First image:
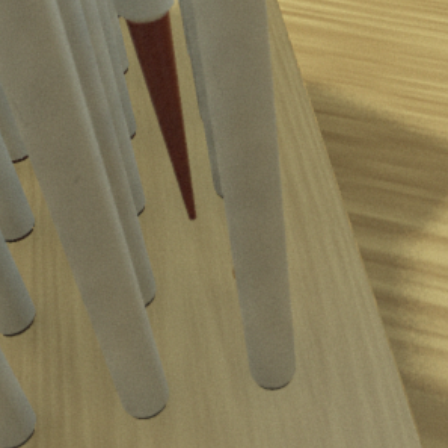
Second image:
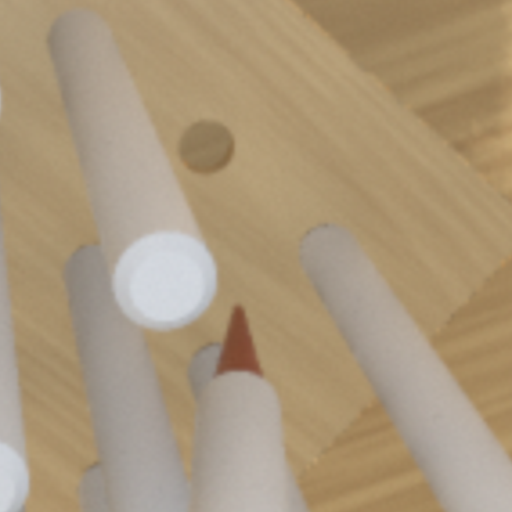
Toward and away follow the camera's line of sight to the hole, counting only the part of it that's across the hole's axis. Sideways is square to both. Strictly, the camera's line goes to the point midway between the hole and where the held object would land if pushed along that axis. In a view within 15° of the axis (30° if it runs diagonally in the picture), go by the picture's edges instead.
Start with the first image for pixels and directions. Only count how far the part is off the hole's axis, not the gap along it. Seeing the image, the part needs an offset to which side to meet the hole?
The right
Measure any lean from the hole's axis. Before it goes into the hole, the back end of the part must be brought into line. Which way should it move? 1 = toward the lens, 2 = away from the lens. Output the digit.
1
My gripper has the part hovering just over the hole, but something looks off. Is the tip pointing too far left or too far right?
Too far right.
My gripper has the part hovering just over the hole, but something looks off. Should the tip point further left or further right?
Further left.
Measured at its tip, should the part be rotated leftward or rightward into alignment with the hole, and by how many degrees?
Leftward, 2°
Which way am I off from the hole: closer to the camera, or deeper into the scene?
Closer to the camera.
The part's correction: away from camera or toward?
Away from the camera.
